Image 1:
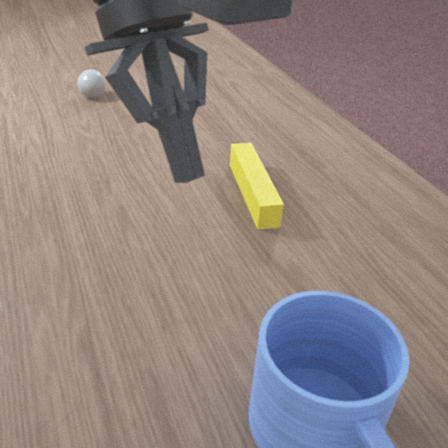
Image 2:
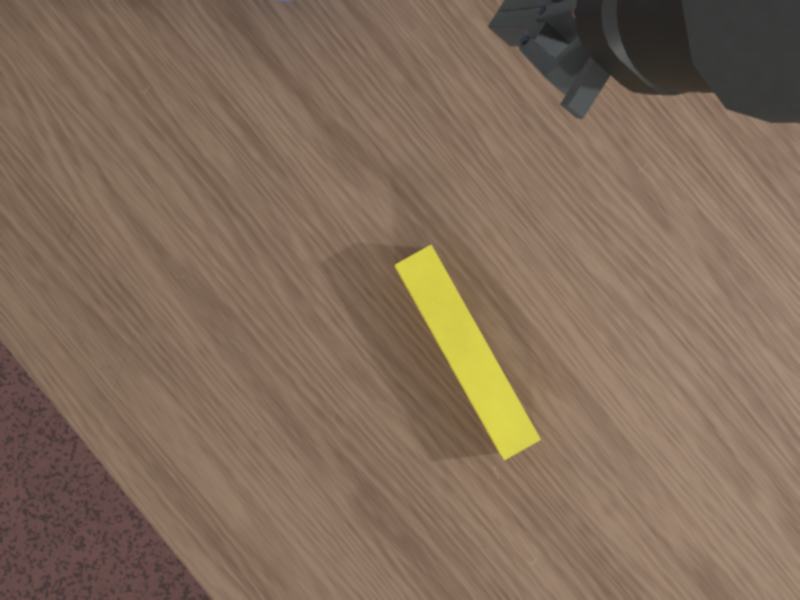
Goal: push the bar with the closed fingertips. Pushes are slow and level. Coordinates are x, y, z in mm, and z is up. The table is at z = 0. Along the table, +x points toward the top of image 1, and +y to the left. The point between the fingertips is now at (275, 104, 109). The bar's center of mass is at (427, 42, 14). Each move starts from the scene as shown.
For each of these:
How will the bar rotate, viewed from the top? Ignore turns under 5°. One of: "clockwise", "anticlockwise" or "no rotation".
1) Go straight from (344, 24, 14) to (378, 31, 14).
no rotation
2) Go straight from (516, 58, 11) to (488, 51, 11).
no rotation
